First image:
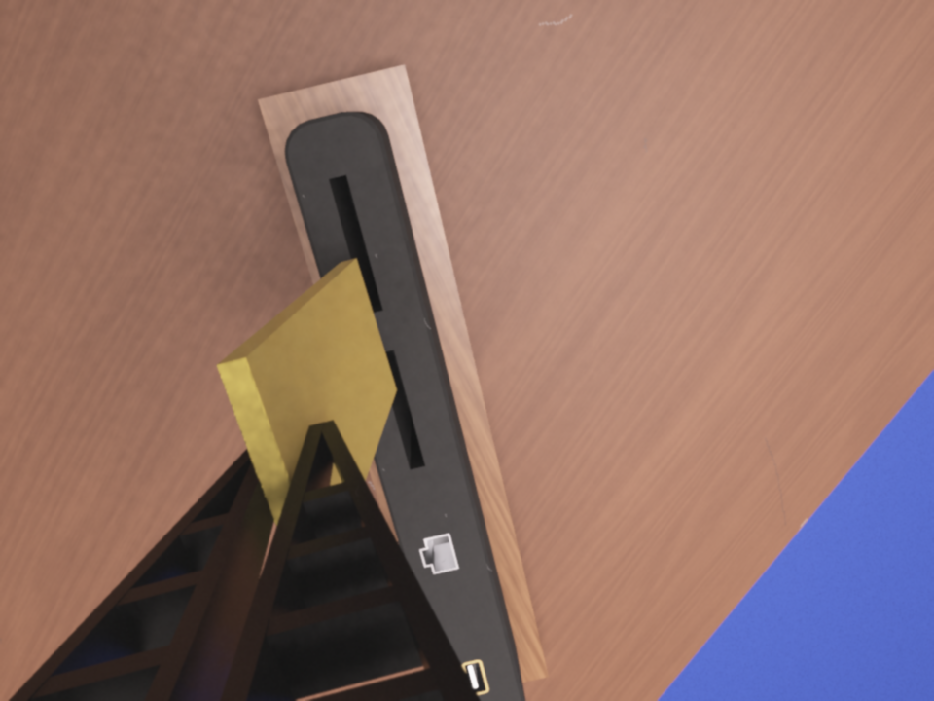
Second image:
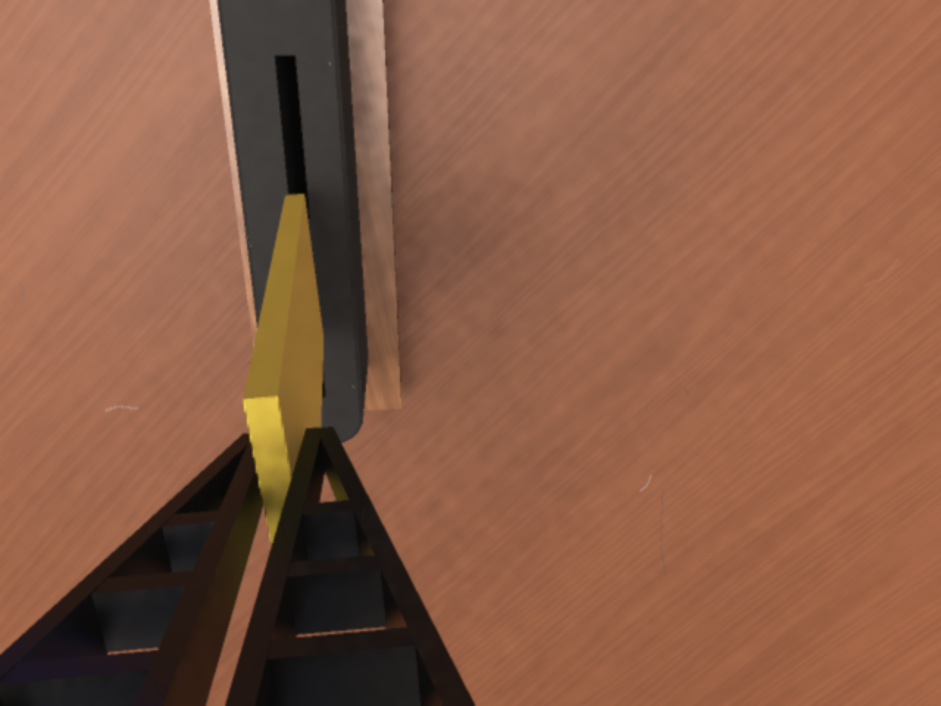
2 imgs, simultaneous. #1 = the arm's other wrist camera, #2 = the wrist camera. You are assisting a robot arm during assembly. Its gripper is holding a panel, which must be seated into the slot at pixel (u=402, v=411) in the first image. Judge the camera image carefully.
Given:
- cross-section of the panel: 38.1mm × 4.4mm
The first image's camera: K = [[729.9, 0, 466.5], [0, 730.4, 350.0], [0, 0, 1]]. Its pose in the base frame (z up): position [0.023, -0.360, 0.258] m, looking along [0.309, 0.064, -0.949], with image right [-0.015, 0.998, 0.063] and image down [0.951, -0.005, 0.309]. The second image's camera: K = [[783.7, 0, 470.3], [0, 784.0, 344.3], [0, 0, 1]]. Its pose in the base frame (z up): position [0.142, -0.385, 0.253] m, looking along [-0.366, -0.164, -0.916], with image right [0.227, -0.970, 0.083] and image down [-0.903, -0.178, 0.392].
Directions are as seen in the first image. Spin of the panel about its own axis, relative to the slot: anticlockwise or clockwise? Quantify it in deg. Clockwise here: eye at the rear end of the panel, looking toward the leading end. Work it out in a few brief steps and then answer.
Across its leading end, its midline runs from (348, 260) to (389, 391)
Matched to the slot, that would run from (351, 259) to (386, 392)
So it's rolled about 2° anticlockwise
So: Anticlockwise, 2°
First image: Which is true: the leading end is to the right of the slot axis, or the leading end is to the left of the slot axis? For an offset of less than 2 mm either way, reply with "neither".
Left
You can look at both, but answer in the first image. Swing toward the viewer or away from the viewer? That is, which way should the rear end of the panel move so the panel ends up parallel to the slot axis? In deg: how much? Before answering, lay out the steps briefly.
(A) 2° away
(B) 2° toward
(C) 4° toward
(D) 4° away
Leading end at (369, 327)
50 mm back along its center line: (334, 385)
If it were straight, that would be at (354, 394)
The difference has a component of 7.0 px toward the viewer
At about 4.5 px/mm, that's 7.0 / 4.5 = 1.6 mm
Its rear end leans asin(1.6 / 50) = 2° that way, so its leading end points away from the viewer
So: A
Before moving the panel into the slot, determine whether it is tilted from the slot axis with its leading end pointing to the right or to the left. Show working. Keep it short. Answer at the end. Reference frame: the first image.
Leading end at (369, 327)
50 mm back along its center line: (334, 385)
If it were straight, that would be at (354, 394)
The difference has a component of 20.9 px to the left
At about 4.88 px/mm, that's 20.9 / 4.88 = 4.3 mm
Its rear end leans asin(4.3 / 50) = 5° that way, so its leading end points to the right
So: Right
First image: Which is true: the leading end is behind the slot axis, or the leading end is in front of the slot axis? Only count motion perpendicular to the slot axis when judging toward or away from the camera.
In front
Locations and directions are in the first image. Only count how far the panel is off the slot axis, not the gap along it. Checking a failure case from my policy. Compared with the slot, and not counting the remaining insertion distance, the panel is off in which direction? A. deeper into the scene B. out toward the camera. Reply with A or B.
B
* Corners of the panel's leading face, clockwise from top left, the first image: (340, 262), (356, 258), (396, 389), (381, 393)
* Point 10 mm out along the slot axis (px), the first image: (401, 425)
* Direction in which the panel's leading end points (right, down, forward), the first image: [0.02, -0.27, 0.96]
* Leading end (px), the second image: (305, 270)
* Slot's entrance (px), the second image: (292, 140)
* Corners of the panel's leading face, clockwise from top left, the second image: (285, 195), (304, 193), (323, 338), (306, 339)
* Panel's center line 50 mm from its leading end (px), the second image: (296, 364)
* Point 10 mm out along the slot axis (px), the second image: (287, 146)
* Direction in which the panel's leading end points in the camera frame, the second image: [-0.15, -0.44, 0.88]
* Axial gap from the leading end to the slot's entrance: 9.4 mm
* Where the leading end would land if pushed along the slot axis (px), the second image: (309, 258)
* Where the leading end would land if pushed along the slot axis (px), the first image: (371, 318)
